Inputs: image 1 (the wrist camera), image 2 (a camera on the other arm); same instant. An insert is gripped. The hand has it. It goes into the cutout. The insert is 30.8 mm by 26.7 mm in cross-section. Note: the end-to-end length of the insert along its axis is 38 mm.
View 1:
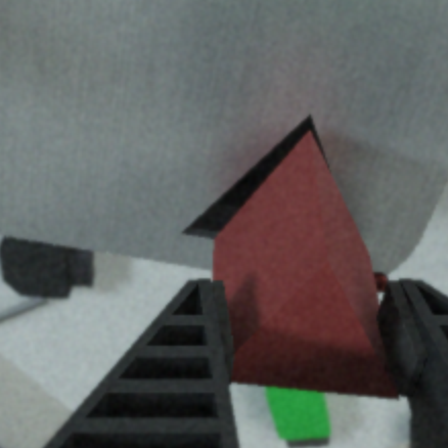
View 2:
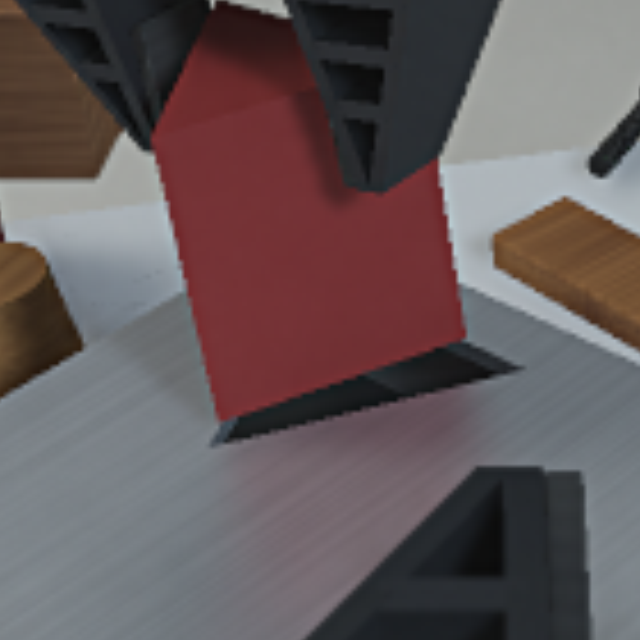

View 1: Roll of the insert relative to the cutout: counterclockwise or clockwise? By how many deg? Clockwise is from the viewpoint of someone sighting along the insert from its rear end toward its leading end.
6 degrees counterclockwise

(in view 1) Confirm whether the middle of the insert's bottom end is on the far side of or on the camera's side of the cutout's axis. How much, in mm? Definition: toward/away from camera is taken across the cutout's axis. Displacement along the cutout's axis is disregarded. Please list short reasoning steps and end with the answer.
View 1: leading end at (296, 210), cutout at (282, 207)
View 2: leading end at (319, 340), cutout at (347, 358)
Let g be the gap along the axis, d the offset away from view 1's camera, and s the offset to the right in view 1
s ≈ 2.6 mm
In view 1 it looks 0.6 mm out along the axis: 0.6 g + 0.8 d - 0.01 s = 0.6
In view 2 it looks 2.5 mm out along the axis: 0.83 g + 0.46 d + 0.33 s = 2.5
Solving: g = 2.6 mm, d = -1.2 mm
=> 1.2 mm to the camera's side

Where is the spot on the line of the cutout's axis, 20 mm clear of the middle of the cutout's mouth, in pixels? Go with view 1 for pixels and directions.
(286, 274)

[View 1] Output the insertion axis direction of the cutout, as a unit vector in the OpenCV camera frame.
[0.14, -0.59, 0.80]

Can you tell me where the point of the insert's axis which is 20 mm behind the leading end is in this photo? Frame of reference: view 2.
(291, 200)

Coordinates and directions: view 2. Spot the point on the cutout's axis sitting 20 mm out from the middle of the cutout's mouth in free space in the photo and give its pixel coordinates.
(324, 215)

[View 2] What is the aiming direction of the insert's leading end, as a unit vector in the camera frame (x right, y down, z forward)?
[0.13, 0.83, 0.54]

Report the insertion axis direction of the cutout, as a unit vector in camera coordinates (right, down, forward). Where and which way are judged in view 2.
[0.10, 0.85, 0.52]

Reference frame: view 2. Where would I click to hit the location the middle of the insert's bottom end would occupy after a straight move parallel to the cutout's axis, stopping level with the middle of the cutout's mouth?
(323, 359)

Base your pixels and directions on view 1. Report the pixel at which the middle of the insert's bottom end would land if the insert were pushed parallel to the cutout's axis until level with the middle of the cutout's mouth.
(296, 201)

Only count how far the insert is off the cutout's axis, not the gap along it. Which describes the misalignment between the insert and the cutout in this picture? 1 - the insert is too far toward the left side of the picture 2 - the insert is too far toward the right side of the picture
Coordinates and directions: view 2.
1

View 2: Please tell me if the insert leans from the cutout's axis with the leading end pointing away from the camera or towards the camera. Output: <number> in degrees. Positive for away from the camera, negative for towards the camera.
1
